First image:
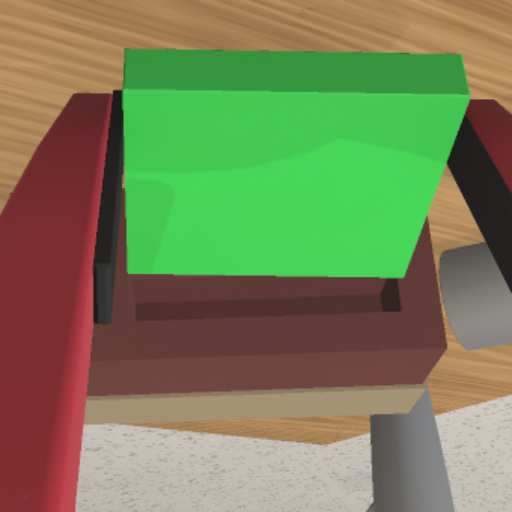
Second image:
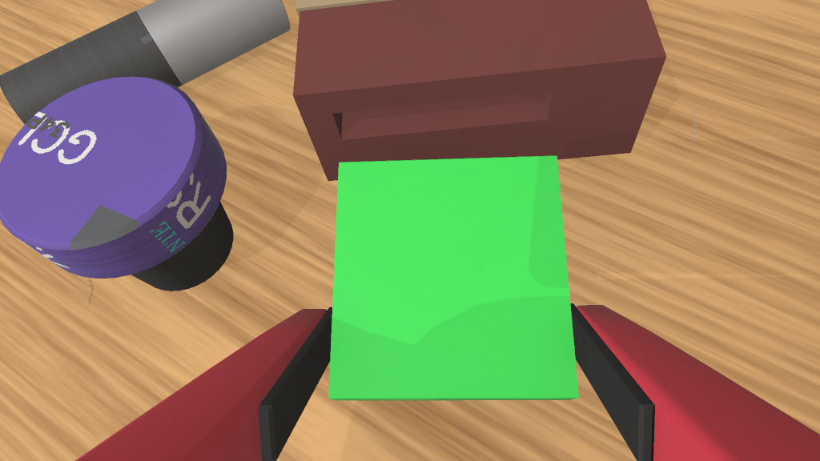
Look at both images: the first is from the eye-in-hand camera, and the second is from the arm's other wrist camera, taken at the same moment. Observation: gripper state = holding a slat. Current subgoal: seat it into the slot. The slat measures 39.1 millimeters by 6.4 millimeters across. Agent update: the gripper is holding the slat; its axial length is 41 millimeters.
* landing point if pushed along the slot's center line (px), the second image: (443, 122)
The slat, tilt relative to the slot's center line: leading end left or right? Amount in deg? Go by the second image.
3 degrees right
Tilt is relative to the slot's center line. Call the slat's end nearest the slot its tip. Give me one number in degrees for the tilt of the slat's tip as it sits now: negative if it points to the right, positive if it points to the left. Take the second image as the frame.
-3°
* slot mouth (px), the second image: (441, 116)
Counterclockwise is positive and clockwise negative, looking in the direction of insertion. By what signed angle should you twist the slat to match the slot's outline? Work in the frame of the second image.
+2°
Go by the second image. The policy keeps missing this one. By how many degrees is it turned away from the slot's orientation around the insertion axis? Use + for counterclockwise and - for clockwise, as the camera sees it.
-2°
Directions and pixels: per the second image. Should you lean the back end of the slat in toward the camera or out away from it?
toward
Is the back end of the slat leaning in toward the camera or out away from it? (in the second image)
away
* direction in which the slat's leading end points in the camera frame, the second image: [0.00, -0.95, 0.32]
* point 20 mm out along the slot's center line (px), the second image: (449, 205)
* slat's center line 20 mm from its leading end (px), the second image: (449, 270)
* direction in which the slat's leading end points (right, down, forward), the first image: [-0.02, 0.63, 0.78]
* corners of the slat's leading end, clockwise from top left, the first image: (129, 235), (397, 239), (403, 278), (127, 274)
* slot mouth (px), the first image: (263, 290)
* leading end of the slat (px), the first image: (264, 256)
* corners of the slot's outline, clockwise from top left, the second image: (332, 113), (551, 91), (547, 119), (341, 139)
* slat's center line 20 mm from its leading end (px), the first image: (277, 177)
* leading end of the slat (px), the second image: (446, 165)
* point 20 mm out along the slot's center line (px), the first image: (269, 244)
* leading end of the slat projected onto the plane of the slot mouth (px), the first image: (261, 279)
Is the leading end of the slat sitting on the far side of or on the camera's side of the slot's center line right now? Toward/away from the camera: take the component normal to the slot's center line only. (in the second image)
far side
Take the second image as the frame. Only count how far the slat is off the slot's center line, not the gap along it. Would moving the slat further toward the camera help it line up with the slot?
Yes
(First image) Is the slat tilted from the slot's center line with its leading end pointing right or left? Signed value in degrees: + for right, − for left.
-1
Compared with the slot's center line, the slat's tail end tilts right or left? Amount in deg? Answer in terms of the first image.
1 degree right
